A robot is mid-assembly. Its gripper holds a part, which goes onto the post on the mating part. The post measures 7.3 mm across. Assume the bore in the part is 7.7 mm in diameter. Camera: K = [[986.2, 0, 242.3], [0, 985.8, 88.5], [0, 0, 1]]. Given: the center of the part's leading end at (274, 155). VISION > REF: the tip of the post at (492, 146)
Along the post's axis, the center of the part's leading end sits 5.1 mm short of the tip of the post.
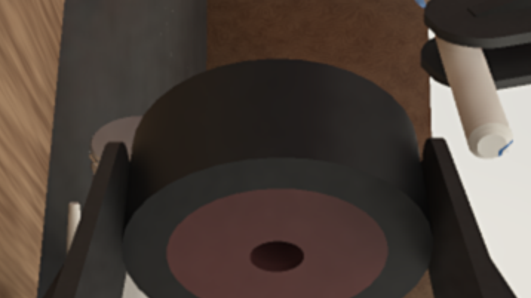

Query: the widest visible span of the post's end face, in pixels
30
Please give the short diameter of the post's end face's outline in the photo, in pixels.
23
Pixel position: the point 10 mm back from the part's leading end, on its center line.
(275, 208)
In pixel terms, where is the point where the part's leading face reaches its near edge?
(242, 57)
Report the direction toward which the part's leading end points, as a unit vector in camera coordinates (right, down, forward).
[0.00, -0.72, 0.69]
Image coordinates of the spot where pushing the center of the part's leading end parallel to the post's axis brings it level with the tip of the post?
(273, 136)
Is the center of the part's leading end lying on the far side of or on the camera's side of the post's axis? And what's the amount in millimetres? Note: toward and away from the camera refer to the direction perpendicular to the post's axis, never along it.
9 mm to the camera's side
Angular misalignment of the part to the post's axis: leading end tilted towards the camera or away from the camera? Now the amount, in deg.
13° towards
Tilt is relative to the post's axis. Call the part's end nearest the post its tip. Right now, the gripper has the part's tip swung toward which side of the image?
Right
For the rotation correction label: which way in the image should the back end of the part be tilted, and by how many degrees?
Right, 2°
